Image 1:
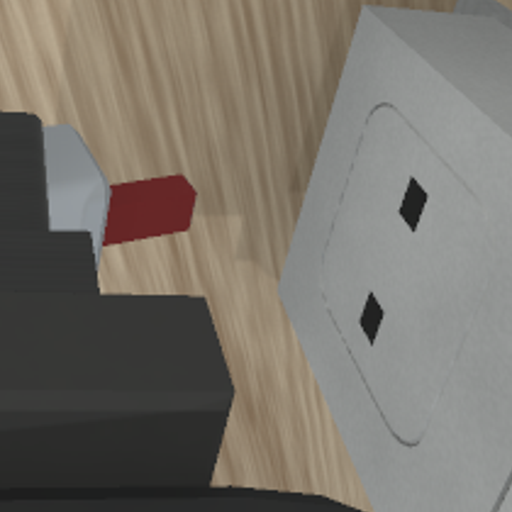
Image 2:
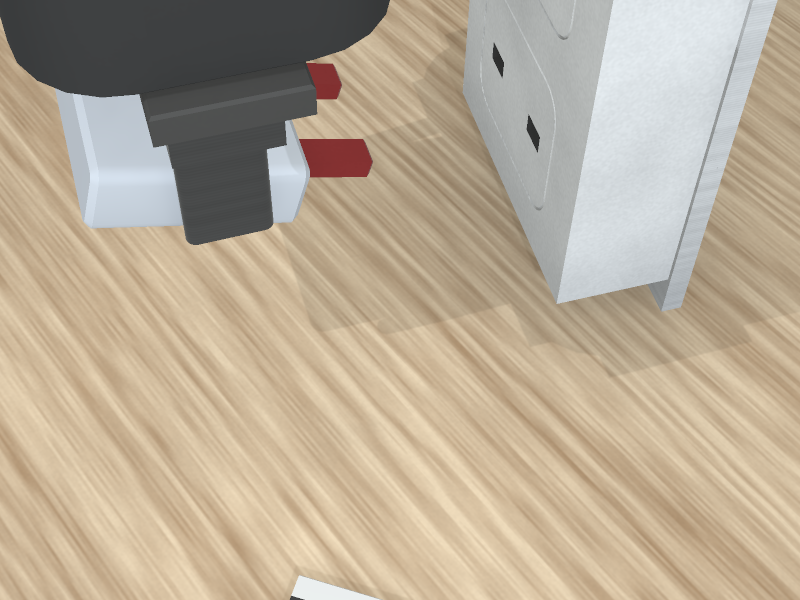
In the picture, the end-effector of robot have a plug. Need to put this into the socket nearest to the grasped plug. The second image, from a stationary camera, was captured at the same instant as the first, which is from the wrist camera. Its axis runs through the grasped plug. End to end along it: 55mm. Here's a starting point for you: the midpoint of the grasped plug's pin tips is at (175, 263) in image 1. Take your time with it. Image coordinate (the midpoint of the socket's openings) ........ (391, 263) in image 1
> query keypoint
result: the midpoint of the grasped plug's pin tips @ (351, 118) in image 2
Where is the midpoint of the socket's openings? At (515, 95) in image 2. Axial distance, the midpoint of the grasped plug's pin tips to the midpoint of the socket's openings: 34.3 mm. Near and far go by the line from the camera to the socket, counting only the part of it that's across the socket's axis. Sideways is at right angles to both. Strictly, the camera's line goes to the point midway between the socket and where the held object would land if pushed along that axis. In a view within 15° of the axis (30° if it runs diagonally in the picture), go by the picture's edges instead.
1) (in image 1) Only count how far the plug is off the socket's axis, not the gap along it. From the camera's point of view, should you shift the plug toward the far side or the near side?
The far side
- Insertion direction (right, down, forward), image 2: [0.96, -0.21, 0.18]
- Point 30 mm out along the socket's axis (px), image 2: (372, 122)
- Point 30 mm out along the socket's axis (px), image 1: (200, 253)
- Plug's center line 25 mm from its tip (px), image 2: (229, 118)

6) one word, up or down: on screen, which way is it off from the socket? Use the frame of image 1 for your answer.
down

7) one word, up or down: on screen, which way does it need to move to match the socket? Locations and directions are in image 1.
up
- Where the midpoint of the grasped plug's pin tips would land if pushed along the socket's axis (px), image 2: (516, 87)
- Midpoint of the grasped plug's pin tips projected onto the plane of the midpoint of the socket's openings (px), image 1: (398, 274)
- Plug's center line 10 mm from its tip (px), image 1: (111, 277)

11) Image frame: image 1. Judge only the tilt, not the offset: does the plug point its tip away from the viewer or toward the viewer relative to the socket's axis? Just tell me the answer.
Away

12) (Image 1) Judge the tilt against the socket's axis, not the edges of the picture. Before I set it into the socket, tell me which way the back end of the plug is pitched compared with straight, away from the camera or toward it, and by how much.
Toward the camera by 11°
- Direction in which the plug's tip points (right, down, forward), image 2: [0.92, -0.05, 0.40]
